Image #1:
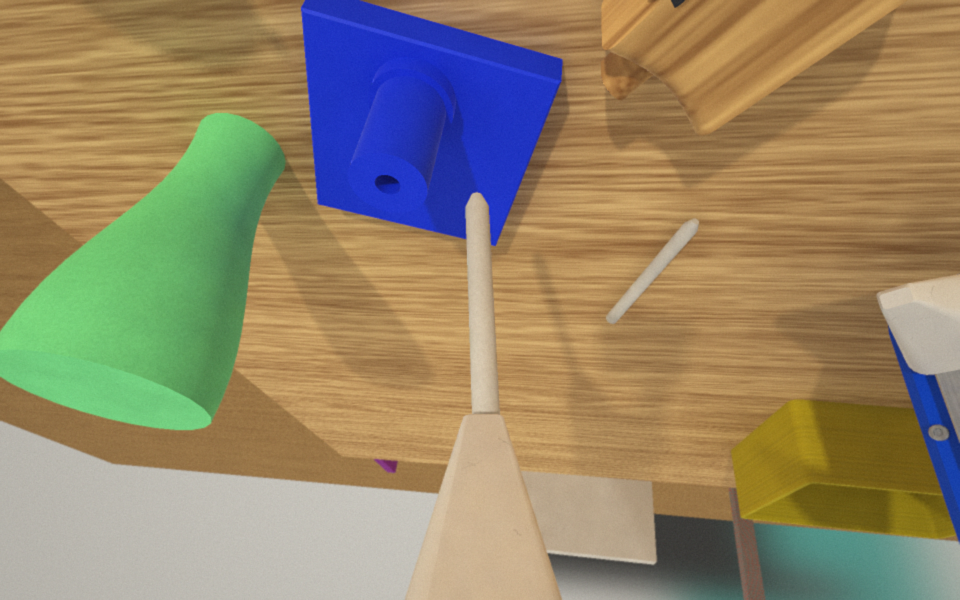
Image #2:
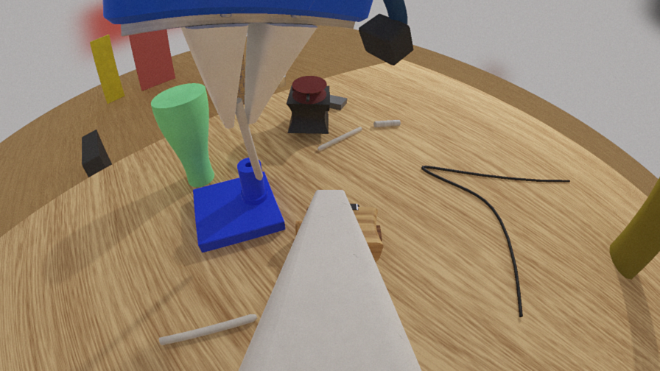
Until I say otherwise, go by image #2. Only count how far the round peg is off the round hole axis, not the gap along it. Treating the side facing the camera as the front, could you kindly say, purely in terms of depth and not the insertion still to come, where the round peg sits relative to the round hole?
In front of it
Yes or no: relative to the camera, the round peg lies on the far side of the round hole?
No
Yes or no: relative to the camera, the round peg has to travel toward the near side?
No
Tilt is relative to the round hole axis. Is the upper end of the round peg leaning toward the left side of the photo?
Yes
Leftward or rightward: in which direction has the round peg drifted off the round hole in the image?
Rightward
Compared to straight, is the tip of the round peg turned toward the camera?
No
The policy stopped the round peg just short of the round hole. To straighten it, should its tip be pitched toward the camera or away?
Its tip should be pitched toward the camera.
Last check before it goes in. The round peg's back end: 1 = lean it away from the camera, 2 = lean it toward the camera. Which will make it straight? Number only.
1
